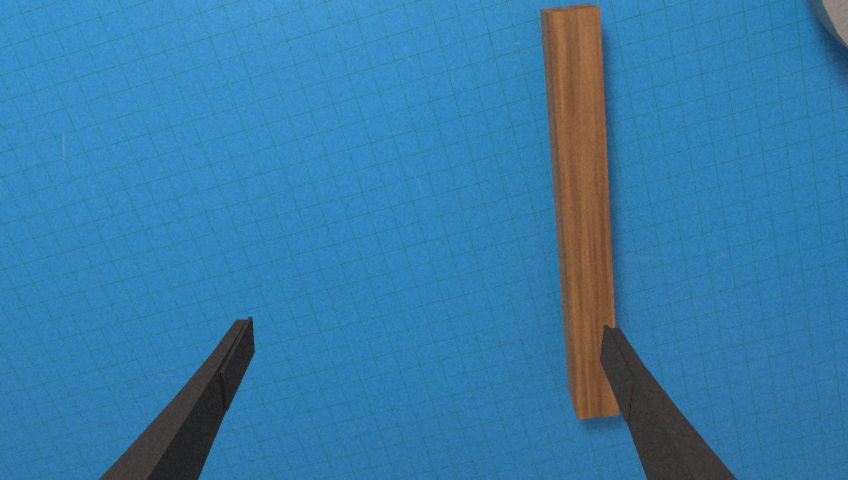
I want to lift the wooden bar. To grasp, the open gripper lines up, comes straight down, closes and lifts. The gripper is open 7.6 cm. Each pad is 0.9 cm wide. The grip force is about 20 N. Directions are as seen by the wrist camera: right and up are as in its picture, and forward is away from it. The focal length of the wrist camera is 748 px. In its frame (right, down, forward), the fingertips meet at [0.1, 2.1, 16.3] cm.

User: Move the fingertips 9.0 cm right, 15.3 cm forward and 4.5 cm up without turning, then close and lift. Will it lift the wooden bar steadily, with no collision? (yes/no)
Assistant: yes

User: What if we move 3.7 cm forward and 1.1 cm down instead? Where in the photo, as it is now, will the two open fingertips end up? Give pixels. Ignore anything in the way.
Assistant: [285, 356] and [568, 362]
